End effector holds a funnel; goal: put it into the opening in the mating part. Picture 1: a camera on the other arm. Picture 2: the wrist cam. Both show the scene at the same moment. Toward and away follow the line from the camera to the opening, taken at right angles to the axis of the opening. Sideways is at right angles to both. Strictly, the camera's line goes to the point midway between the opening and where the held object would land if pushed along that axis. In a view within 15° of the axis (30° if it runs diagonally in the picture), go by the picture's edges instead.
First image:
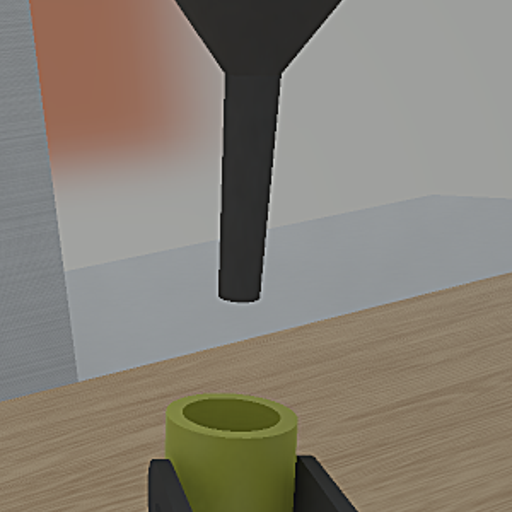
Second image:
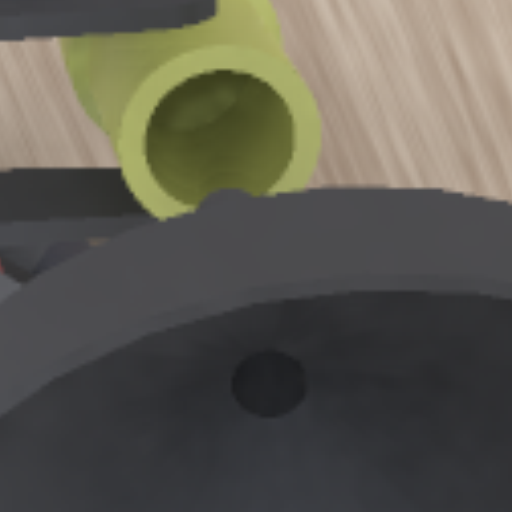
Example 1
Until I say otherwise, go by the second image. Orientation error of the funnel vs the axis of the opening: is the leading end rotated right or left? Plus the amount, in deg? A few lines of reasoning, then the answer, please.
Leading end at x=229, y=218
30 mm back along its center line: x=272, y=398
If it were straight, that would be at x=316, y=399
The difference has a component of 38.5 px left
At about 15.35 px/mm, that's 38.5 / 15.35 = 2.5 mm
Its tail end leans asin(2.5 / 30) = 5° that way, so its leading end points right
Final answer: right, 5°
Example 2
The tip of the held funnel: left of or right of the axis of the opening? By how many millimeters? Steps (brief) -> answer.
Leading end at x=229, y=218, opening at x=219, y=141
Gap along the axis ≈ 16.9 mm
Pushed straight in, it lands at x=191, y=140
Its miss has a component of 25.1 px left
Scale that way ≈ 11.77 px/mm
Offset = 25.1 / 11.77 = 2.1 mm
Final answer: left, 2.1 mm
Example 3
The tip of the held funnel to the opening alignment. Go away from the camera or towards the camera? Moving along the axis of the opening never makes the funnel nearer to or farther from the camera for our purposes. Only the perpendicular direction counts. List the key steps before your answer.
The second image: leading end at x=229, y=218, opening at x=219, y=141
The first image: leading end at x=238, y=296, opening at x=230, y=414
Let g be the gap along the axis, d the offset away from the second image's camera, and s the offset to the right in the second image
s ≈ -2.1 mm
In the second image it looks 5.7 mm out along the axis: 0.4 g + 0.91 d + 0.01 s = 5.7
In the first image it looks 15.1 mm out along the axis: 0.94 g + 0.21 d + 0.27 s = 15.1
Solving: g = 16.9 mm, d = -1.2 mm
Final answer: away
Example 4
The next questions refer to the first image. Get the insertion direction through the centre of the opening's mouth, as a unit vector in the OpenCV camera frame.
[0.01, 0.98, 0.22]
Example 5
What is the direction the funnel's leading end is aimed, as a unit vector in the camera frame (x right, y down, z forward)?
[0.02, 0.95, 0.31]
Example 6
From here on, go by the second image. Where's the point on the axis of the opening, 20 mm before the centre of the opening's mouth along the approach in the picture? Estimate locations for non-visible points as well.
x=268, y=234
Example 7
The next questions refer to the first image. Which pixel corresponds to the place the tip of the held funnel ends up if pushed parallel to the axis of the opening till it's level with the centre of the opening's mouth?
x=233, y=420
